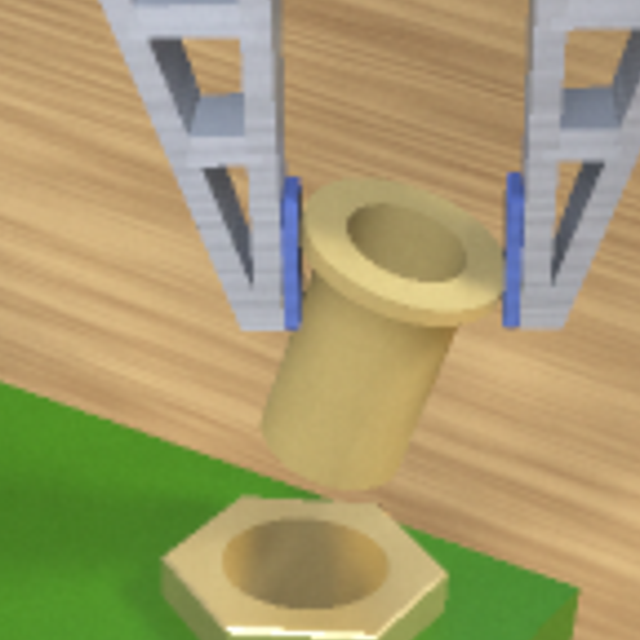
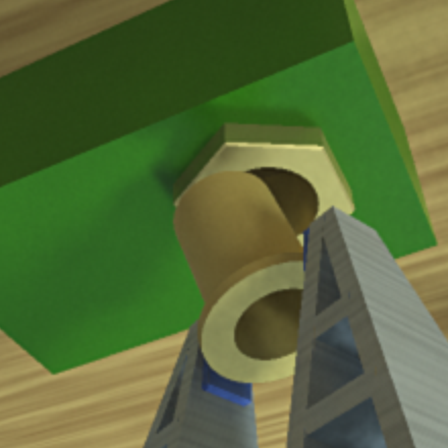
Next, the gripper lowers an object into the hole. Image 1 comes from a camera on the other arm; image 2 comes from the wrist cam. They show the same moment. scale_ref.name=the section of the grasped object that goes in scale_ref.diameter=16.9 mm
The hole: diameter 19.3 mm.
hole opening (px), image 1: (305, 562)
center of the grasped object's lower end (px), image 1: (331, 440)
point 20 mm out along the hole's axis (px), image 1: (314, 406)
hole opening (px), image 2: (265, 208)
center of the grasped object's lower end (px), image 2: (223, 214)
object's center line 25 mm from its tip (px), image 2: (274, 314)
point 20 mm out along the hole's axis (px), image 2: (274, 292)
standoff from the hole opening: 9.8 mm
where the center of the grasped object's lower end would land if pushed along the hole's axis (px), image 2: (221, 175)
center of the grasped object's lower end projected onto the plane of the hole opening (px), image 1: (326, 513)

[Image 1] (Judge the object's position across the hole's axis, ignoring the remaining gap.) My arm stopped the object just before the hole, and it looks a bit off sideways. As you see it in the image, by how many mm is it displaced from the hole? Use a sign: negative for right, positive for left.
-2.1 mm

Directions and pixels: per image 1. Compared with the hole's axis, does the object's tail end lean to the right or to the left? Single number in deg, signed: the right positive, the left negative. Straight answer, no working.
14

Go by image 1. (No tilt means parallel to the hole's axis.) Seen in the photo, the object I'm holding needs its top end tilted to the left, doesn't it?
Yes

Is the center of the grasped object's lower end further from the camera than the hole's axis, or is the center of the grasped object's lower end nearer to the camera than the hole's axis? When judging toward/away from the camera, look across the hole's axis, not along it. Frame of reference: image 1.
further

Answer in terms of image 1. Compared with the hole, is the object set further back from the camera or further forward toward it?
Further back

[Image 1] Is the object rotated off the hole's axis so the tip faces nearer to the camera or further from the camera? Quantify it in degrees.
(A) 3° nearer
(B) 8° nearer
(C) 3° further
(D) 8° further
D

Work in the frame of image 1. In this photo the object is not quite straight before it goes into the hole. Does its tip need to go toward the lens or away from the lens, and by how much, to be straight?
Toward the lens, 8°

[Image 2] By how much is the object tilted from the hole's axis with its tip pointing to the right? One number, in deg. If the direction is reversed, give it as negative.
-15

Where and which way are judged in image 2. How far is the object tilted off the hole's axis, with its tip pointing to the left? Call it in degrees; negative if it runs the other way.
15
